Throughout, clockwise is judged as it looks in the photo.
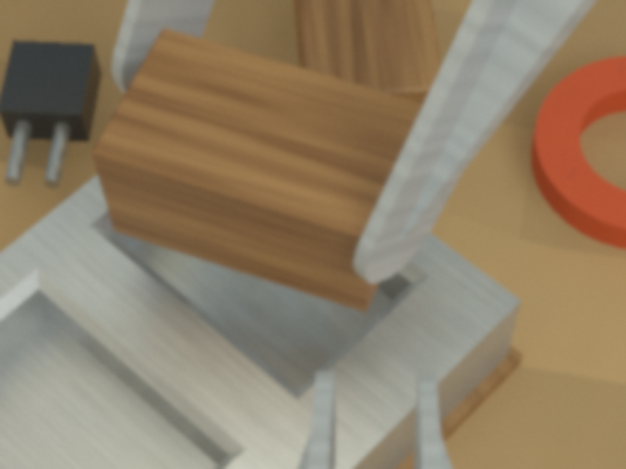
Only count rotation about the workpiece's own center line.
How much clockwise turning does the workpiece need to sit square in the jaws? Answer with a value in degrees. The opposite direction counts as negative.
22
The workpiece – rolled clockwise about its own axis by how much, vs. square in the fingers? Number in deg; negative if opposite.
-22
